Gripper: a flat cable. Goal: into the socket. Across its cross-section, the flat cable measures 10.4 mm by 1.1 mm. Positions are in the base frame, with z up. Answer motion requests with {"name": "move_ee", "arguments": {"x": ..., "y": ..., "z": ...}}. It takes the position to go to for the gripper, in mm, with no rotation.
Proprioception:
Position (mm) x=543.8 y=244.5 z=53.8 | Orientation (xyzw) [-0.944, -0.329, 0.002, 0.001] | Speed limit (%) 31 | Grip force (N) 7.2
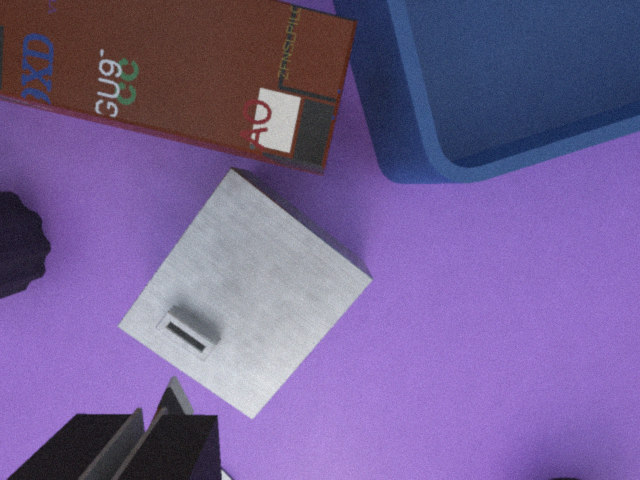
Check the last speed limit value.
31%
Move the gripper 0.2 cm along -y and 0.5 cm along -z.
{"name": "move_ee", "arguments": {"x": 543.8, "y": 242.5, "z": 48.8}}
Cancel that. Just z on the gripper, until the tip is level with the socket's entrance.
{"name": "move_ee", "arguments": {"x": 543.8, "y": 244.5, "z": 43.3}}
